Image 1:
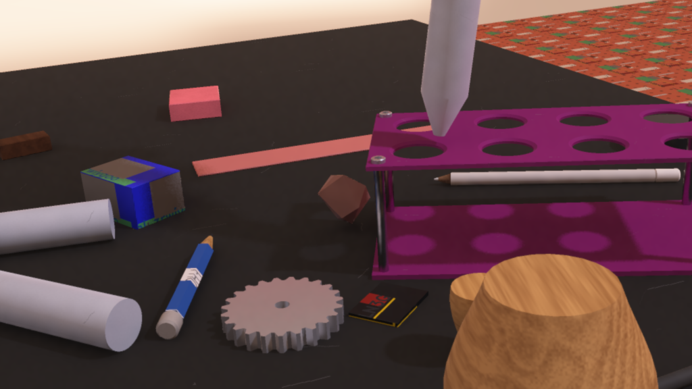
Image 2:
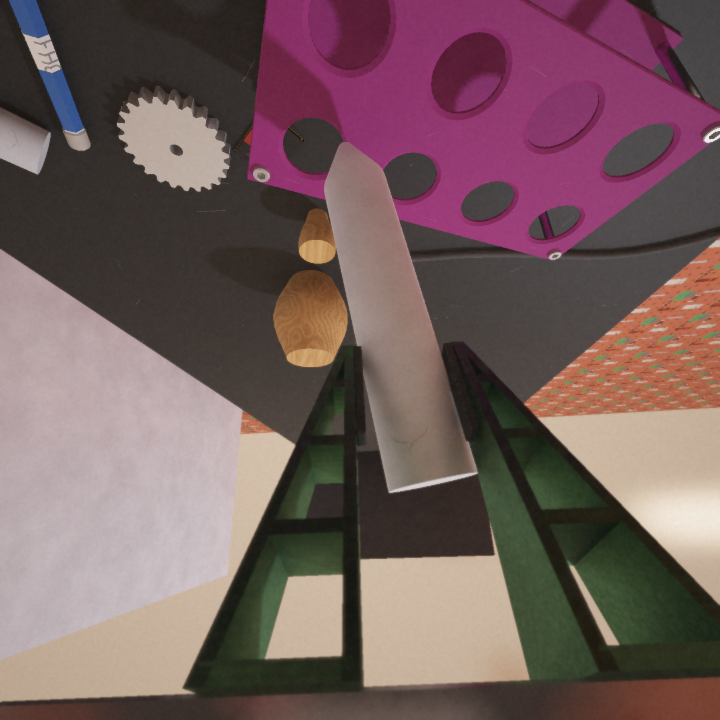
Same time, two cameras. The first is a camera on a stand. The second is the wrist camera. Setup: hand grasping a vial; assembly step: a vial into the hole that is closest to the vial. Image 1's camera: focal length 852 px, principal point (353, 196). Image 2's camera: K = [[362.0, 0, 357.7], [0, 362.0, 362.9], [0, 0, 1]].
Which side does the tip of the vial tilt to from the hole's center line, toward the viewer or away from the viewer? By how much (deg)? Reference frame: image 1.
3.7° toward

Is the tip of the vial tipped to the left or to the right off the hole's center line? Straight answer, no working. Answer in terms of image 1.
Left

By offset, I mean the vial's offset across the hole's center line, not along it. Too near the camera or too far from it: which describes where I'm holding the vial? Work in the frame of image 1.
Too far from it.

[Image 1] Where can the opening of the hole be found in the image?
(418, 149)

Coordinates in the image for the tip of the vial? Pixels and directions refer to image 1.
(439, 134)

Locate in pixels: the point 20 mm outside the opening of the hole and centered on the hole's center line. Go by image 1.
(416, 108)

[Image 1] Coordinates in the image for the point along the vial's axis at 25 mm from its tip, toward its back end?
(445, 83)

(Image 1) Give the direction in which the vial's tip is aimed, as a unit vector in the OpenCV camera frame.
[-0.09, 0.95, 0.31]

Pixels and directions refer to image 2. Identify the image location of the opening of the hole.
(314, 150)

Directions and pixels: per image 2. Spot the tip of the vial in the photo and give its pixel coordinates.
(345, 148)

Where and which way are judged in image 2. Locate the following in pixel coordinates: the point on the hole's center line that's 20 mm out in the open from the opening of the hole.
(313, 188)

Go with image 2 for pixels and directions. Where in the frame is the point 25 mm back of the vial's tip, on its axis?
(357, 196)

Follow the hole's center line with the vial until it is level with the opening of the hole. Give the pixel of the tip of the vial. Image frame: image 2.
(344, 140)

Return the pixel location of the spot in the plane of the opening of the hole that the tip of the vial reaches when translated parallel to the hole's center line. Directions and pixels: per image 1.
(439, 143)

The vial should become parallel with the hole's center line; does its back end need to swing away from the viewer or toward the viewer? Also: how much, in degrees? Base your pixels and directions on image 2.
1.2° away

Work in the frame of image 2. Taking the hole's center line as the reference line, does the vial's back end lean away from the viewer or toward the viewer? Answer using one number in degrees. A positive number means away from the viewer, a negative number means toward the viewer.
-1.2
